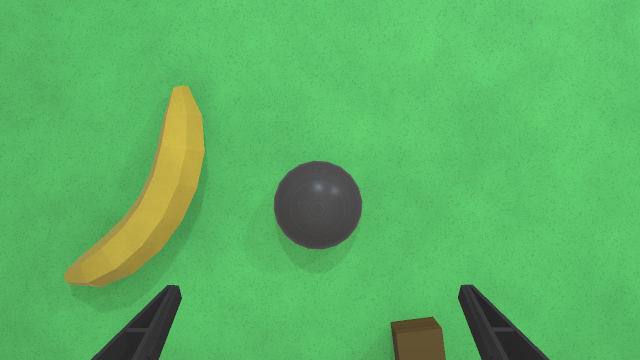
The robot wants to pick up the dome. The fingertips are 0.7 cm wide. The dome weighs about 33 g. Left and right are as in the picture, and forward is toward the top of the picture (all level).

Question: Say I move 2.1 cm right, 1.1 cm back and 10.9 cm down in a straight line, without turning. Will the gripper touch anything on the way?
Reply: No.
